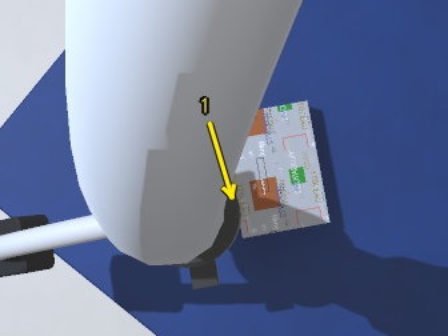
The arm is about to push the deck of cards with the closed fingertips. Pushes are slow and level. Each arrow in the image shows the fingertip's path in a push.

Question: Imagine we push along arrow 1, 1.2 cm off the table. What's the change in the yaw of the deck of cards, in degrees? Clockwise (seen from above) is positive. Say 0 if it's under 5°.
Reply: 0
